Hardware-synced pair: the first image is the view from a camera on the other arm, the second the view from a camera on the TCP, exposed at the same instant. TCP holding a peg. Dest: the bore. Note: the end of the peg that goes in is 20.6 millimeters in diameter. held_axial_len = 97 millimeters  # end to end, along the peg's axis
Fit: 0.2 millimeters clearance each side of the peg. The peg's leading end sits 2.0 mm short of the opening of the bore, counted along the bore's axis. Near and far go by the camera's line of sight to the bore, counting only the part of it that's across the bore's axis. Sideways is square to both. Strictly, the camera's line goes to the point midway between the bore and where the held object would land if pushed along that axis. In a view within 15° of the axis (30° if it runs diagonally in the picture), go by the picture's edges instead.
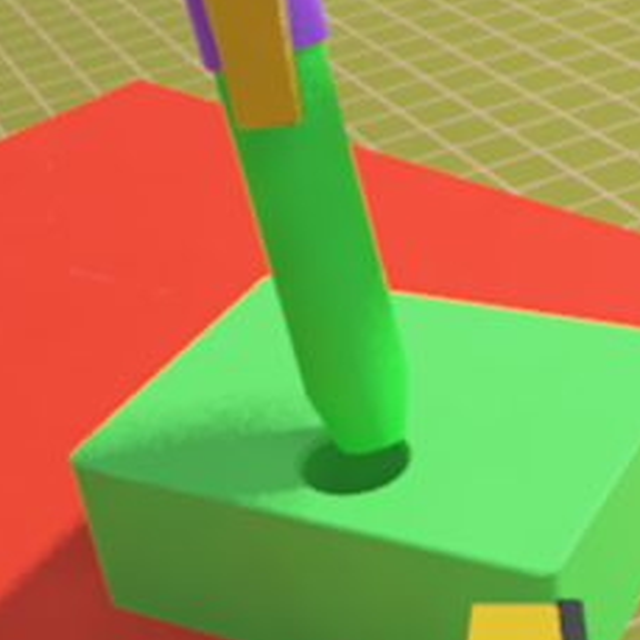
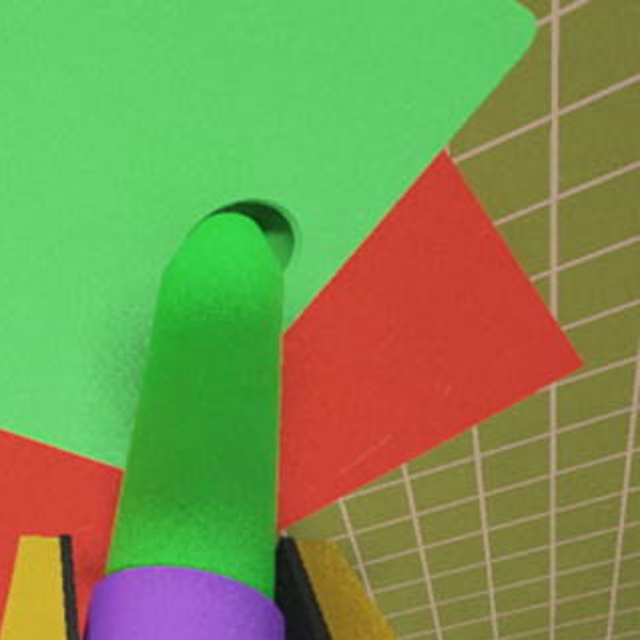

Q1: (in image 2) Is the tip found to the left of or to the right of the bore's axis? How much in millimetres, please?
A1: left, 1.2 mm
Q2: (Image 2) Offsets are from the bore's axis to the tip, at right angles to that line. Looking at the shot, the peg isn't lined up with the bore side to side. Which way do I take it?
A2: Right
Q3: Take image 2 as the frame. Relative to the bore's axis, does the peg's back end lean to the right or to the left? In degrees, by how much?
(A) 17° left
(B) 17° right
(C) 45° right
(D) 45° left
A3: A
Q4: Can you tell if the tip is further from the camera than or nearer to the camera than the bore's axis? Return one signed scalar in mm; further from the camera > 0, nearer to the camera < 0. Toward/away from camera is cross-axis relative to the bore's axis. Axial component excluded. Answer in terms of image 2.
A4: -5.3
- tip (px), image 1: (372, 439)
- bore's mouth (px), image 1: (353, 460)
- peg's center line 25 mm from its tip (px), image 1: (339, 319)
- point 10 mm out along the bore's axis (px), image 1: (346, 418)
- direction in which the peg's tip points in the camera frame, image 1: [0.26, 0.90, 0.34]
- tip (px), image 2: (224, 245)
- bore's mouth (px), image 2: (238, 259)
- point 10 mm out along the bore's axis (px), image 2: (251, 286)
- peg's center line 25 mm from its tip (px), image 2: (214, 337)
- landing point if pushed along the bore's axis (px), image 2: (222, 240)
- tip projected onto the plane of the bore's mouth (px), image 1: (374, 447)
